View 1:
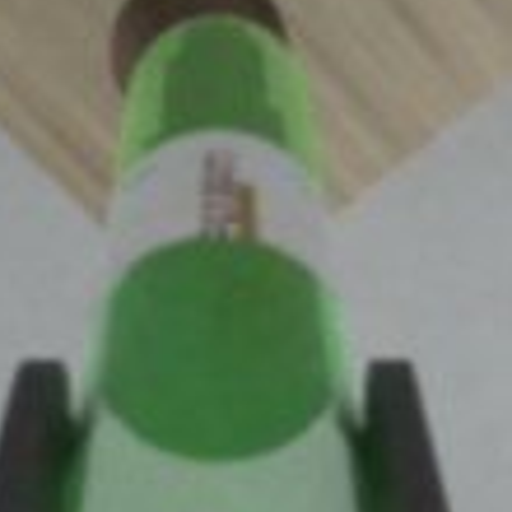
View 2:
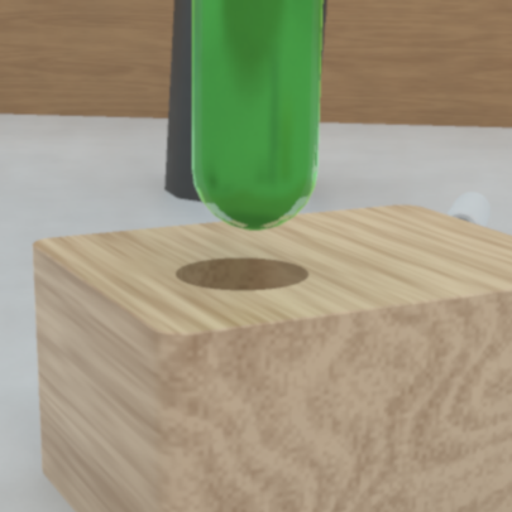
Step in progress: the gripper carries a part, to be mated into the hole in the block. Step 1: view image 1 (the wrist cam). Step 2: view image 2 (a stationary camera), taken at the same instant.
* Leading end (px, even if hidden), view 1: [217, 80]
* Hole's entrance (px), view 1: [199, 54]
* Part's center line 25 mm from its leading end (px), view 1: [217, 148]
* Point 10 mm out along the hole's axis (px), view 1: [198, 77]
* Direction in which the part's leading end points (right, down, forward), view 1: [-0.01, -0.48, 0.88]
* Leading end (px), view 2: [254, 228]
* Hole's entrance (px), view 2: [242, 273]
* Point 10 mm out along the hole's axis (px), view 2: [242, 219]
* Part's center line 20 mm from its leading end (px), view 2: [255, 116]
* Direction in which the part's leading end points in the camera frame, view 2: [-0.02, 0.96, 0.27]
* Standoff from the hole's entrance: 9 mm
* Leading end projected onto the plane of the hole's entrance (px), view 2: [254, 275]
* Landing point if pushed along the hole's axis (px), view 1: [217, 60]
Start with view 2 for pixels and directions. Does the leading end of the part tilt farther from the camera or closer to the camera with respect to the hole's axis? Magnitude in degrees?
0 degrees
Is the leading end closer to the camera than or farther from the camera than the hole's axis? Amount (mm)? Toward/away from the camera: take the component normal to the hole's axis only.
1 mm closer
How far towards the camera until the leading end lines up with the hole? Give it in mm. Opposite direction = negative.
-1
